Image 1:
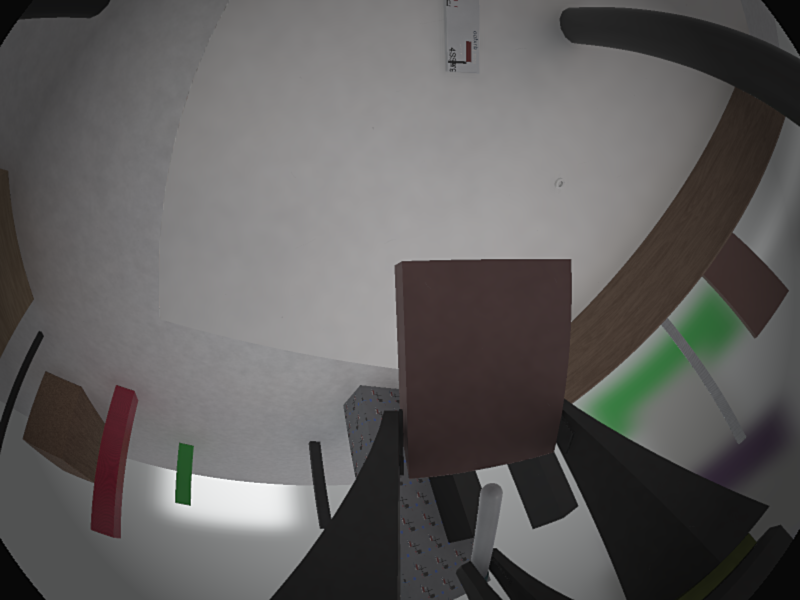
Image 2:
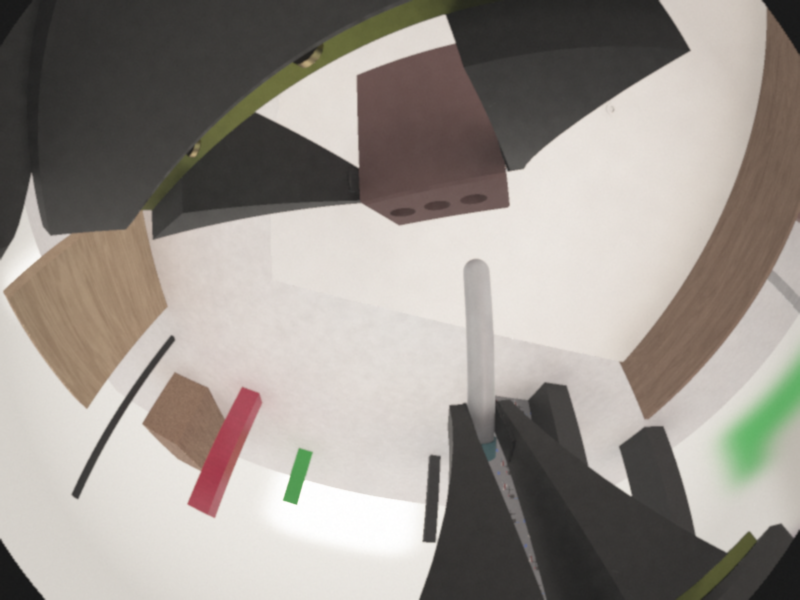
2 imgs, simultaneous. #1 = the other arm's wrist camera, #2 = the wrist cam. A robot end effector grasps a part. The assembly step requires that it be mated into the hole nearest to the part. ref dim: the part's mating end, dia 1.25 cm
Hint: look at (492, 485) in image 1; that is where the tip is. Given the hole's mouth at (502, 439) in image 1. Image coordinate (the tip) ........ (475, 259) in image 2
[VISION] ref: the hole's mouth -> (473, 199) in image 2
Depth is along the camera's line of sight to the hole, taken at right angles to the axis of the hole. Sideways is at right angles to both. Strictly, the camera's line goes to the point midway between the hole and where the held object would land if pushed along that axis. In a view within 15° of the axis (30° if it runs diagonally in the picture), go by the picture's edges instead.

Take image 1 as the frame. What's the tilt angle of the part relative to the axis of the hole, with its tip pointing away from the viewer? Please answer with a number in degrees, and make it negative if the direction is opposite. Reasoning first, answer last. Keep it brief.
Tip at (492, 485)
50 mm back along its center line: (483, 544)
If it were straight, that would be at (482, 539)
The difference has a component of 5.7 px toward the viewer
At about 1.17 px/mm, that's 5.7 / 1.17 = 4.9 mm
Its back end leans asin(4.9 / 50) = 6° that way, so its tip points away from the viewer
Final answer: 6
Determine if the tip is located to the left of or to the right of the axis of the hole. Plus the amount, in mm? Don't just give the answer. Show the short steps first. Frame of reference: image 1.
Tip at (492, 485), hole at (502, 439)
Gap along the axis ≈ 29.3 mm
Pushed straight in, it lands at (498, 441)
Its miss has a component of 3.6 px to the left
Scale that way ≈ 1.97 px/mm
Offset = 3.6 / 1.97 = 1.8 mm
Final answer: Left, 1.8 mm
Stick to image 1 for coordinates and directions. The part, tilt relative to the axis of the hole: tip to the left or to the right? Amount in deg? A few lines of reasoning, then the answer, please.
Tip at (492, 485)
50 mm back along its center line: (483, 544)
If it were straight, that would be at (482, 539)
The difference has a component of 2.5 px to the right
At about 1.59 px/mm, that's 2.5 / 1.59 = 1.6 mm
Its back end leans asin(1.6 / 50) = 2° that way, so its tip points to the left
Final answer: Left, 2 deg
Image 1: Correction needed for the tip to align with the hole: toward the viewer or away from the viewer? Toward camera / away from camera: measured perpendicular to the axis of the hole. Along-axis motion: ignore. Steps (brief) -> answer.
Image 1: tip at (492, 485), hole at (502, 439)
Image 2: tip at (475, 259), hole at (473, 199)
Let g be the gap along the axis, d the offset away from image 1's camera, and s the offset to the right in image 1
s ≈ -1.8 mm
In image 1 it looks 26.3 mm out along the axis: 0.84 g - 0.54 d = 26.3
In image 2 it looks 27.0 mm out along the axis: 0.94 g + 0.3 d - 0.18 s = 27.0
Solving: g = 29.4 mm, d = -3.0 mm
Final answer: Away
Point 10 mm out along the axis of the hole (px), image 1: (500, 454)
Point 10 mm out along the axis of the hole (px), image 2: (476, 218)
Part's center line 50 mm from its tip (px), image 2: (480, 370)
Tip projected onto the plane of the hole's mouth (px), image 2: (467, 199)
